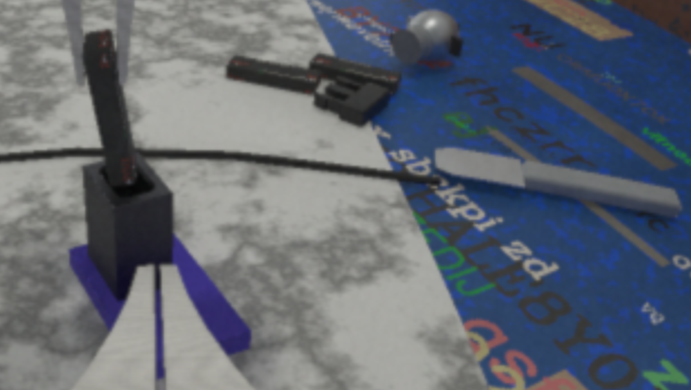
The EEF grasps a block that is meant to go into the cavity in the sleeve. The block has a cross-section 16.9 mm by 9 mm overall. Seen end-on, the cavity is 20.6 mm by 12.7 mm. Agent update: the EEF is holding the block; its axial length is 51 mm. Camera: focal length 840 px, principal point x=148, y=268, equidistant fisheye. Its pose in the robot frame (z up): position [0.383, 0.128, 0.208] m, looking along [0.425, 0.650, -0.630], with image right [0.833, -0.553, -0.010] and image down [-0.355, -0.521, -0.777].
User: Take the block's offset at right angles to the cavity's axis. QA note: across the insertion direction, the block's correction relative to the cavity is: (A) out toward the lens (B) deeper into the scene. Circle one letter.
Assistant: A

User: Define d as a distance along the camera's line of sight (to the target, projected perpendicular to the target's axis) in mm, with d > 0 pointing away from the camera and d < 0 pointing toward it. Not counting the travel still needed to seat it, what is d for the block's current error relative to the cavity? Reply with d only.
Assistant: 2.3

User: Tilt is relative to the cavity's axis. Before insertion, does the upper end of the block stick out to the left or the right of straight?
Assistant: left

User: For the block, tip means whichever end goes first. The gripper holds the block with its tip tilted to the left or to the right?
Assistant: The tip is tilted to the right.

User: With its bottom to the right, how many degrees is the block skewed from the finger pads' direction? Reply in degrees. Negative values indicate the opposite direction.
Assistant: 8

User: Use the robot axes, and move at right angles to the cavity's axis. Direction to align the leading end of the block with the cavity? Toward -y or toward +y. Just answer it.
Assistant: -y

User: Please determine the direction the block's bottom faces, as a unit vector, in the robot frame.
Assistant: [0.15, -0.02, -0.99]

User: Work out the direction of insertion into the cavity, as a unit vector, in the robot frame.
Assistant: [0.00, 0.00, -1.00]

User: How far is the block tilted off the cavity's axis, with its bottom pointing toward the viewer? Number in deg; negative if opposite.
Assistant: -4

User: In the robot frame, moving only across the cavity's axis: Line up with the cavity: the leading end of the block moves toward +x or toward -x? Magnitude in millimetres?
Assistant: -x, 0.4 mm

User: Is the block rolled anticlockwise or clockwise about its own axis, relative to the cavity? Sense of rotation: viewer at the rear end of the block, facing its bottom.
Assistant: Clockwise
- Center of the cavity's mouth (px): x=126, y=178
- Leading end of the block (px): x=123, y=171
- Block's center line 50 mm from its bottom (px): x=97, y=45
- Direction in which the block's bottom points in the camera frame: [0.15, 0.72, 0.67]
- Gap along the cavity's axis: 1.5 mm
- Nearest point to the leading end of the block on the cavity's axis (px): x=126, y=174
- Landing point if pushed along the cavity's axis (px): x=123, y=174
